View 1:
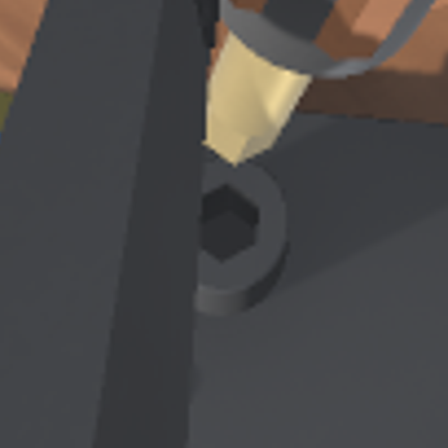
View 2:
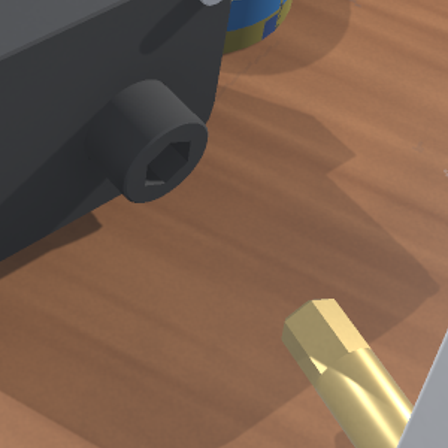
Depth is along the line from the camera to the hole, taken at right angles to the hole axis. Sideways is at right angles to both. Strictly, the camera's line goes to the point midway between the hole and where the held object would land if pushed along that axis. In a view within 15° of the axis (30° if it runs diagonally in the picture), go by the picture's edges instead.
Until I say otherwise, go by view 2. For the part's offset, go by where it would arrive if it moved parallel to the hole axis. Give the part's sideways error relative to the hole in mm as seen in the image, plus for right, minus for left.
-1 mm
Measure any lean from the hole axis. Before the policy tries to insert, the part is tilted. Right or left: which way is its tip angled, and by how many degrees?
Right, 8.1 degrees
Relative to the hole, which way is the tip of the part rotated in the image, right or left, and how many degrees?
Right, 8.1 degrees
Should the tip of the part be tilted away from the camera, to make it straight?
No
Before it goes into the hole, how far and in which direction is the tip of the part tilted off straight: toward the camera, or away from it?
5.5° away from the camera
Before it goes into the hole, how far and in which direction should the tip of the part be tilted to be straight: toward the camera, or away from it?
5.5° toward the camera
